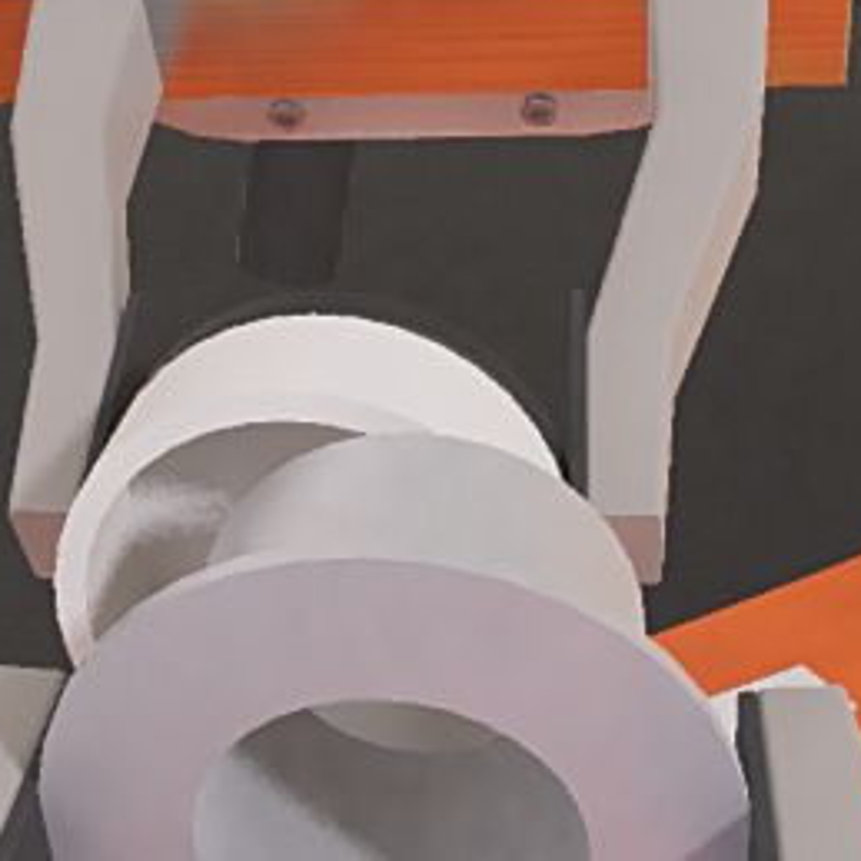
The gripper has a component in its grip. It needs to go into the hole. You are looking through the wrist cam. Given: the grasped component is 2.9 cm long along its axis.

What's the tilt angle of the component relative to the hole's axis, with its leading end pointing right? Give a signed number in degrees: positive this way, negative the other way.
-1.4

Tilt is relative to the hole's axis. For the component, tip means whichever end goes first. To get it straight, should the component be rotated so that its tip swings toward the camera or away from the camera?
Away from the camera

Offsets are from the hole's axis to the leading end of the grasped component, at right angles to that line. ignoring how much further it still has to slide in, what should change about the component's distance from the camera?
make it farther

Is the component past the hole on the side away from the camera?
No

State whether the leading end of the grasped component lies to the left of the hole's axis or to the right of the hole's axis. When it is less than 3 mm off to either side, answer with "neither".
Right
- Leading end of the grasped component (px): (421, 625)
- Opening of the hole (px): (306, 625)
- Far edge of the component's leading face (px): (380, 786)
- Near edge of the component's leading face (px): (469, 440)
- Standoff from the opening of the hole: 2 mm
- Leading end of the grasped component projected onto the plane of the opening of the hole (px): (423, 613)
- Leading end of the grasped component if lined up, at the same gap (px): (303, 636)
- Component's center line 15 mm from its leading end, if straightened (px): (403, 728)
